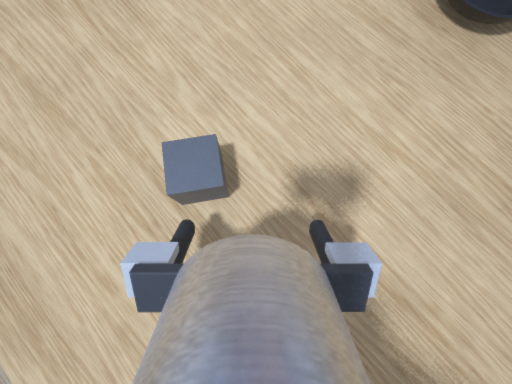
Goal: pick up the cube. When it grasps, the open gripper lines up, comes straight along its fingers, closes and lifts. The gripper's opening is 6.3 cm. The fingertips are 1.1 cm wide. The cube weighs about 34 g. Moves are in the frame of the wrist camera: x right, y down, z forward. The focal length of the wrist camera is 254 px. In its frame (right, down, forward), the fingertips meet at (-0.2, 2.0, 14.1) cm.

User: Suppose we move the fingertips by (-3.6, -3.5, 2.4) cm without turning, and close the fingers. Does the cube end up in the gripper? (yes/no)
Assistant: yes
